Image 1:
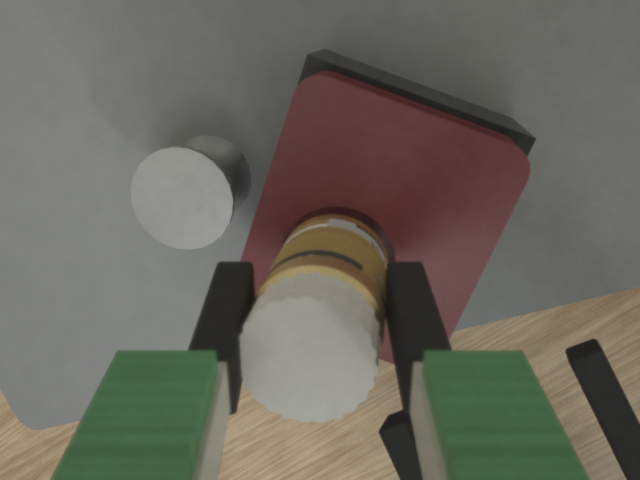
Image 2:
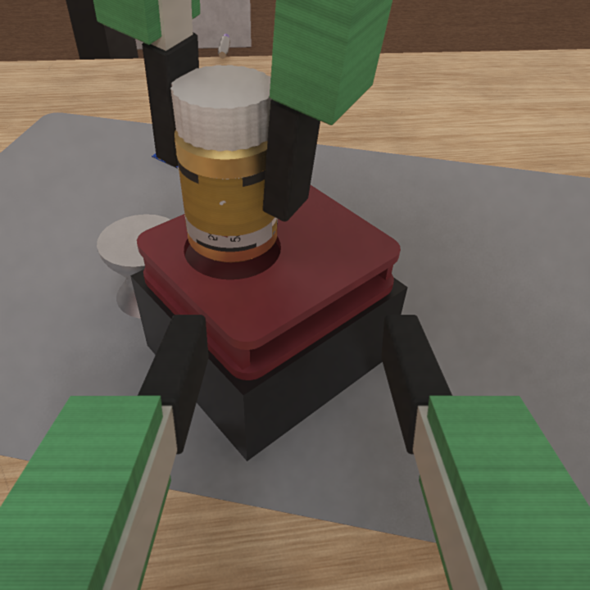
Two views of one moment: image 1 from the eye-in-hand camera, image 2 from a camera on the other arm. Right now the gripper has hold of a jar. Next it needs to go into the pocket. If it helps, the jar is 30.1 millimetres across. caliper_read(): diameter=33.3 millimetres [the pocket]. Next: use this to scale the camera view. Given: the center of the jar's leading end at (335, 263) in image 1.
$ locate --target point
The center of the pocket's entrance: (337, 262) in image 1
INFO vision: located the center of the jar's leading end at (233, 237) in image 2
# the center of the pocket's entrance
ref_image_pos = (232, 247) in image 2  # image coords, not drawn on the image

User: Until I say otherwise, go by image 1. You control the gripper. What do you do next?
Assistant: It's lined up and straight, so slide it straight in.
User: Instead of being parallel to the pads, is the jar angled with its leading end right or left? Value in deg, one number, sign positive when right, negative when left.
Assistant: 8
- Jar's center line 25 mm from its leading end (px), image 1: (323, 302)
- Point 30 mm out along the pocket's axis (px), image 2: (228, 170)
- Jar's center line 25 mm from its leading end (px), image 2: (229, 173)
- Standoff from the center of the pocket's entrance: 3.4 mm
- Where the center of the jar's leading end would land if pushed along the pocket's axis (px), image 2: (233, 245)
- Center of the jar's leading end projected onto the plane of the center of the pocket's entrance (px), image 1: (336, 258)
